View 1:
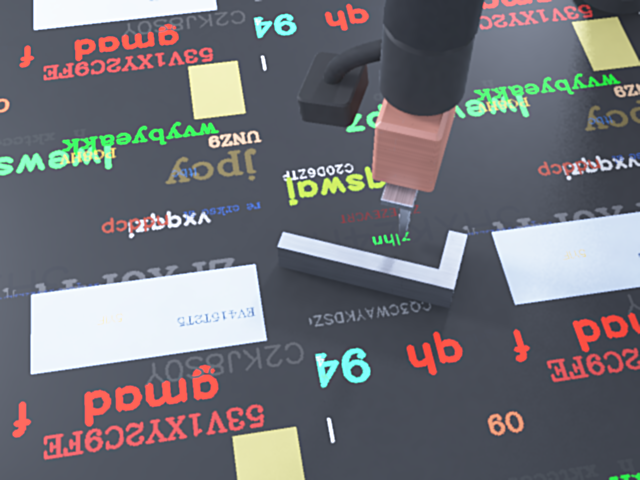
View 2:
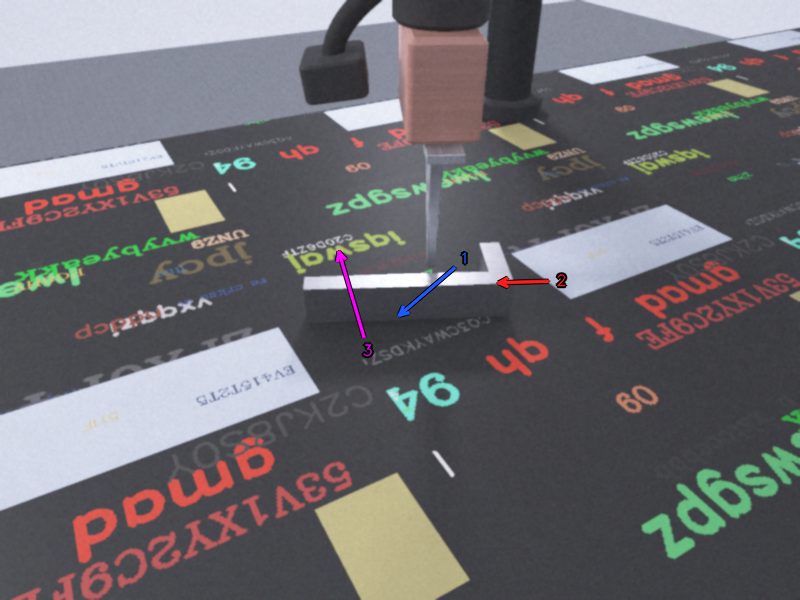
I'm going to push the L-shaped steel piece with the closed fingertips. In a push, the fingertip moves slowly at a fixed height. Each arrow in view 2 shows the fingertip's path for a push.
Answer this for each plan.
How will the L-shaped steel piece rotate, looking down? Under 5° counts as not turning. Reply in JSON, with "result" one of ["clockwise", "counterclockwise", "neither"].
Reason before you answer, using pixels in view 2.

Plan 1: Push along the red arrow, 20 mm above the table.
Center of mass: (427, 291)
Path: (547, 281) to (499, 282)
The line of the push goes through the center of mass.
That leaves almost no lever to turn it.
Answer: {"result": "neither"}
